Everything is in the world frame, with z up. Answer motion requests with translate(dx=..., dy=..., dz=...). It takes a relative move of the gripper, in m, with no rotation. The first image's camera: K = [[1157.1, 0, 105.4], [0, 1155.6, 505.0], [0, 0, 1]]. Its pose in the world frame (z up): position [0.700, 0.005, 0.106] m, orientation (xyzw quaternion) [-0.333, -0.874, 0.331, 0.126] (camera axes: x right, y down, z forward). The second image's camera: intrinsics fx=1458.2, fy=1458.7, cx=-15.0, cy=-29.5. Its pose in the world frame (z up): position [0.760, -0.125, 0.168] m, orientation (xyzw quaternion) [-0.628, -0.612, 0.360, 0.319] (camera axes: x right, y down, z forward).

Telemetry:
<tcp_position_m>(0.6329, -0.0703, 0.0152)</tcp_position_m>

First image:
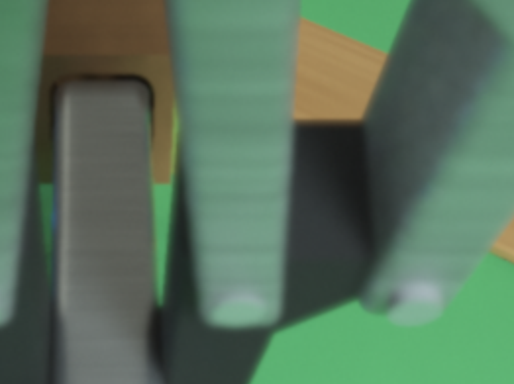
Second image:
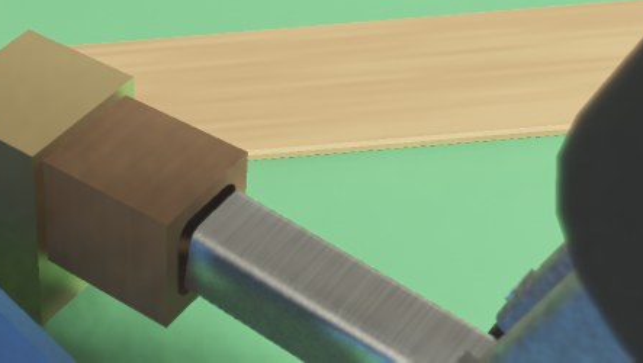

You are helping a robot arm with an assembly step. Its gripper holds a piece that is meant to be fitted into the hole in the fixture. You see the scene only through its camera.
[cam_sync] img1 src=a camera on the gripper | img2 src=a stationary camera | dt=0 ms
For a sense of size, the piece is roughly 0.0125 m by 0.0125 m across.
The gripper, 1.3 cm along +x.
translate(dx=0.0130, dy=0.0000, dz=0.0000)
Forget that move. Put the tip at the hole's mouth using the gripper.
translate(dx=-0.0005, dy=-0.0007, dz=-0.0006)
